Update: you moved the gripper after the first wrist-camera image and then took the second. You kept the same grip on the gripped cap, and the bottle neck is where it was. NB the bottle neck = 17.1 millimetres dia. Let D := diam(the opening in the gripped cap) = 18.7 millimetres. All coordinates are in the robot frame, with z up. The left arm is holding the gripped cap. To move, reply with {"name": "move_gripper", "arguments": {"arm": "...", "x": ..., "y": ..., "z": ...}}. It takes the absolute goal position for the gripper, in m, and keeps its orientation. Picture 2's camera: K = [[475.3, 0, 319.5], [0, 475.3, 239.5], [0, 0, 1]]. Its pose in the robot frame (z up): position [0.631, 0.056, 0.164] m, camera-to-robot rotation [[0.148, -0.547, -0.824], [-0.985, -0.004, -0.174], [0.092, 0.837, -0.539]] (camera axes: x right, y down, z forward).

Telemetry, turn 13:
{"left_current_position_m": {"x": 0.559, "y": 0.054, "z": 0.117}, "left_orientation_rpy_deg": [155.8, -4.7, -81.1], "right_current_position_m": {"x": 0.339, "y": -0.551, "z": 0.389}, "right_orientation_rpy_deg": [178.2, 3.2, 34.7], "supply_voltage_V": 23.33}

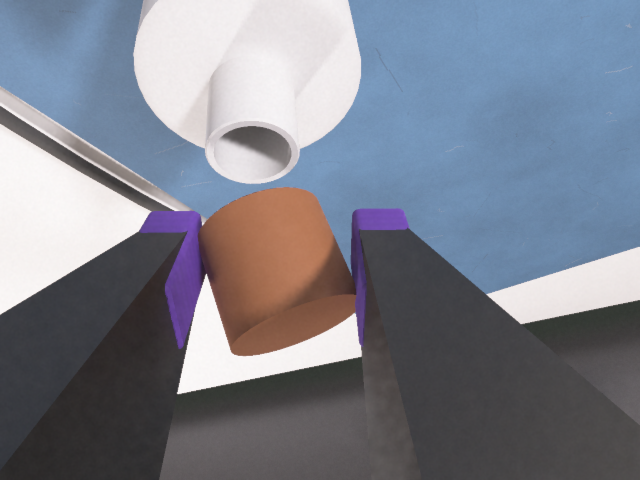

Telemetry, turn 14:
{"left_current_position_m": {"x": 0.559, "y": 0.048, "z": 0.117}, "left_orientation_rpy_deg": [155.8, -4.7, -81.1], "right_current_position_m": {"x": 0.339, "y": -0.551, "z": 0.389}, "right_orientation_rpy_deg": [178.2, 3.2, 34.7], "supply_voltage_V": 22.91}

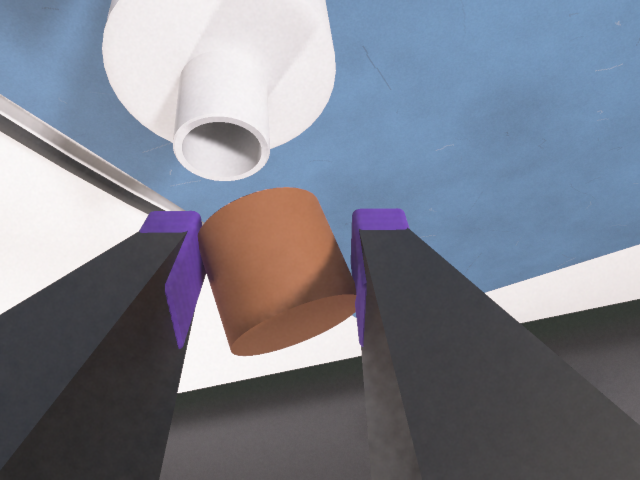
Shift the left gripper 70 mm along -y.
{"name": "move_gripper", "arguments": {"arm": "left", "x": 0.559, "y": -0.022, "z": 0.117}}
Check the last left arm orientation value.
[155.8, -4.7, -81.1]
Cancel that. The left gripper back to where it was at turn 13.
{"name": "move_gripper", "arguments": {"arm": "left", "x": 0.559, "y": 0.054, "z": 0.117}}
